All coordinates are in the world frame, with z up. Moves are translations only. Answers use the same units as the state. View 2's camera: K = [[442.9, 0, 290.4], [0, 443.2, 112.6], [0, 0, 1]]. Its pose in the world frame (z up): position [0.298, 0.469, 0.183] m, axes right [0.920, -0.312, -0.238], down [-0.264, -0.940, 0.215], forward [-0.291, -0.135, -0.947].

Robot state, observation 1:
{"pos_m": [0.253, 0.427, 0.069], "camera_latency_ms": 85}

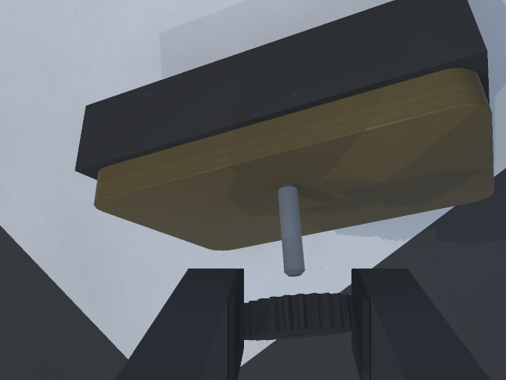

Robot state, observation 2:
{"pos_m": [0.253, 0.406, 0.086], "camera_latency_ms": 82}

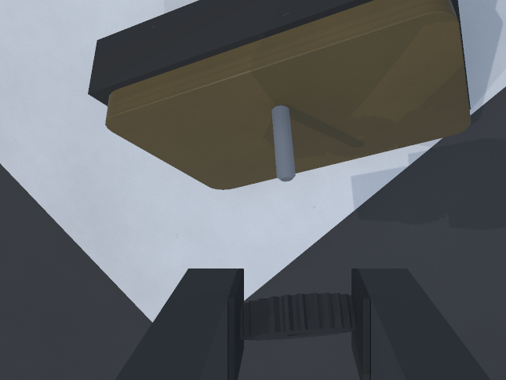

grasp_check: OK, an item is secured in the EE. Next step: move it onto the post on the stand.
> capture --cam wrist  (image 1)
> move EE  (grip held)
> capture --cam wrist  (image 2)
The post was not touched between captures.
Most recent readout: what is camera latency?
82 ms

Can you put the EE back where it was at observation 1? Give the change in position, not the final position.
[0.000, 0.021, -0.017]

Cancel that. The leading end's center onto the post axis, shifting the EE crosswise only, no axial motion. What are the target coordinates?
[0.252, 0.404, 0.084]

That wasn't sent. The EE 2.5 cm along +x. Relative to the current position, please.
[0.025, 0.000, 0.000]
